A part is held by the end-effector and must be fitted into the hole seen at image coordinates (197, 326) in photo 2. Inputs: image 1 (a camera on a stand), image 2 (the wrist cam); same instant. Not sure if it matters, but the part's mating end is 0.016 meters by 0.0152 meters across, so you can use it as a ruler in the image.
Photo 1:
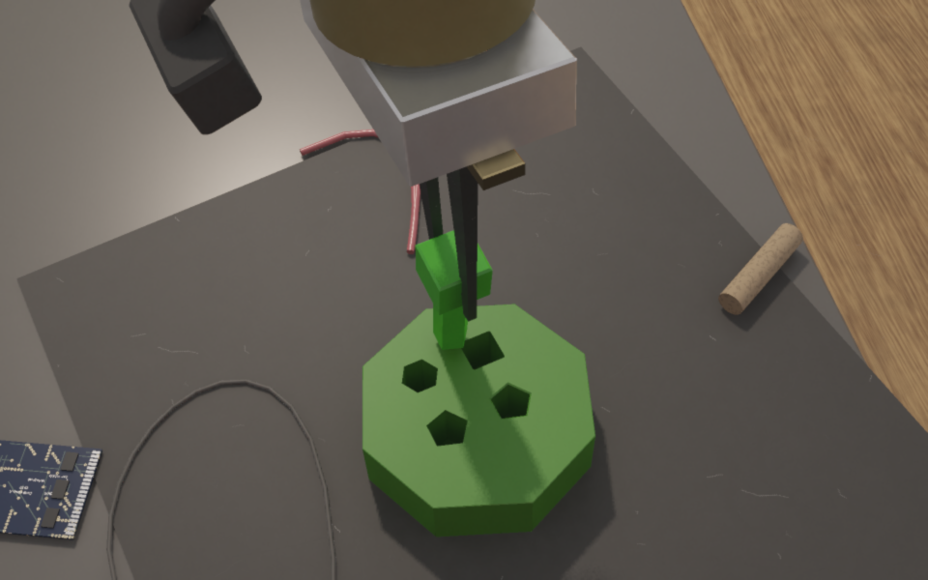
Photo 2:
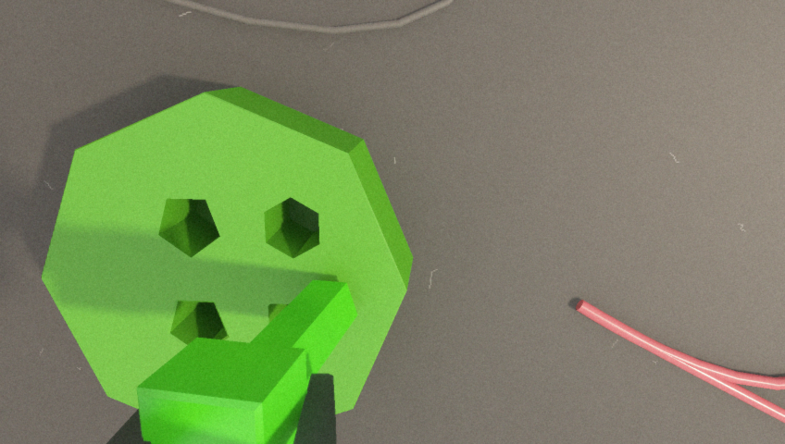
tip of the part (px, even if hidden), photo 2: (331,302)
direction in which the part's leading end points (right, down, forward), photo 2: [0.22, -0.25, 0.94]

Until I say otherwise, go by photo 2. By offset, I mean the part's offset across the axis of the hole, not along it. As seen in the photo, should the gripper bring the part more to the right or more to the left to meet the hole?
It should bring it more to the left.

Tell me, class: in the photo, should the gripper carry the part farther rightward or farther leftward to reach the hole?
It should carry it farther leftward.
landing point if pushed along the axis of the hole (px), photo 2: (333,298)

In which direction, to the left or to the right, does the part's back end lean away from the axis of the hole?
left
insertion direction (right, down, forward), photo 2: [0.09, -0.26, 0.96]
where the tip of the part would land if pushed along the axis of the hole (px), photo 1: (451,339)
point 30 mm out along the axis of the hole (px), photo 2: (150,375)
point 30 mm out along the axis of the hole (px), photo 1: (512,366)

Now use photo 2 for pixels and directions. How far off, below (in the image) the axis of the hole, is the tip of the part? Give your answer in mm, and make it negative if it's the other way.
-10

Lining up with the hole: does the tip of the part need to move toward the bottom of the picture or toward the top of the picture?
down
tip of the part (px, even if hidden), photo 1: (450,336)
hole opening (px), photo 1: (511,401)
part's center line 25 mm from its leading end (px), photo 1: (451,311)

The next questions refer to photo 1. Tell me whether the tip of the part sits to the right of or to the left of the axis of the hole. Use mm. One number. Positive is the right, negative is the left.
-27

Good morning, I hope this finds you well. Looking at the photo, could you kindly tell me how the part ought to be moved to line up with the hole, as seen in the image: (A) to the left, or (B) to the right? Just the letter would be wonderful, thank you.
B
